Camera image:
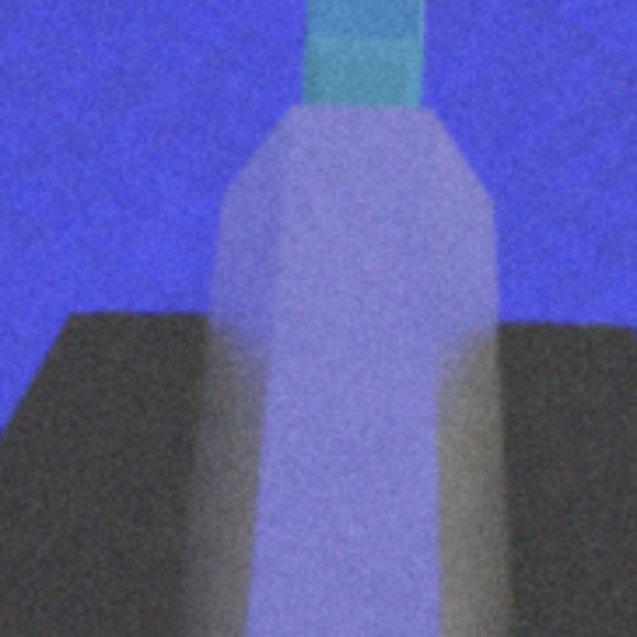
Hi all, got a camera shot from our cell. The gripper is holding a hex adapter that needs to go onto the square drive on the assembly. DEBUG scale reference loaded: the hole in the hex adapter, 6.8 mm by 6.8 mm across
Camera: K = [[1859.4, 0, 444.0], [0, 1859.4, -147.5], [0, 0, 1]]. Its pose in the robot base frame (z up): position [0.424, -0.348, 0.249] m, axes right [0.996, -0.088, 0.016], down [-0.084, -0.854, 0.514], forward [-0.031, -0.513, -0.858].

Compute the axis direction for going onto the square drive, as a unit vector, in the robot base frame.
[0.00, 0.00, -1.00]

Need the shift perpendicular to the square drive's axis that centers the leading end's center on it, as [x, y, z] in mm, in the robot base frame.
[0.0, 0.0, 0.0]

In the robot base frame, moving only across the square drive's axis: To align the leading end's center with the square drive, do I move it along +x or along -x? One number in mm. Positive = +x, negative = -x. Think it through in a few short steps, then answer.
Move right ≈ 0.0 mm, along [0.99, -0.14, 0.00]
Move farther from the camera ≈ 0.0 mm, along [-0.14, -0.99, 0.00]
x: 0.0 × 0.99 + 0.0 × -0.14 = 0.0 mm
Answer: 0.0

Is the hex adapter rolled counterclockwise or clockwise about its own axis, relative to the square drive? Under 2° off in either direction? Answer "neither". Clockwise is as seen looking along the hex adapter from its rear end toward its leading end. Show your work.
Across its leading end, its midline runs from (232, 190) to (484, 197)
Matched to the square drive, that would run from (232, 190) to (484, 197)
So it's rolled about 0°
Answer: neither
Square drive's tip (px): (362, 94)
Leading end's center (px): (358, 193)
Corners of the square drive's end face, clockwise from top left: (313, 53), (413, 56), (409, 134), (311, 131)
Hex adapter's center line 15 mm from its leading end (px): (350, 429)
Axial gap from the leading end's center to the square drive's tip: 7.9 mm
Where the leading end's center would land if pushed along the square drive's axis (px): (362, 94)
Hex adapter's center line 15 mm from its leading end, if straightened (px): (350, 429)
